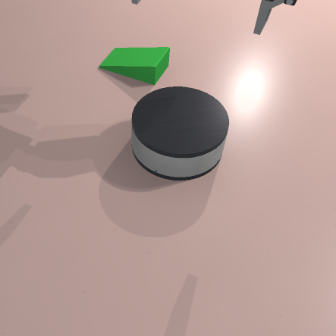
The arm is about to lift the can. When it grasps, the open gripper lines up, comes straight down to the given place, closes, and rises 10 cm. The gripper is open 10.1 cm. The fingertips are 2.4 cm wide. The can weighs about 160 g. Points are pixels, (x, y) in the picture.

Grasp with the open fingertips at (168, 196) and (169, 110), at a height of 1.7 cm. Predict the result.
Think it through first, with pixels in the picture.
Way in: a finger hits the can at (158, 96).
Answer: A finger hits the can on the way in.
